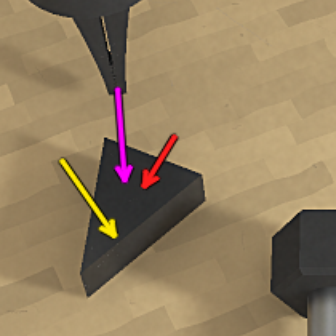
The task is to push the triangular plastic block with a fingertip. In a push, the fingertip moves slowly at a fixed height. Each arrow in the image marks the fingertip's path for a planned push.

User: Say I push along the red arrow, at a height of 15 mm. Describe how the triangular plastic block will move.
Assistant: It slides along with almost no turn.
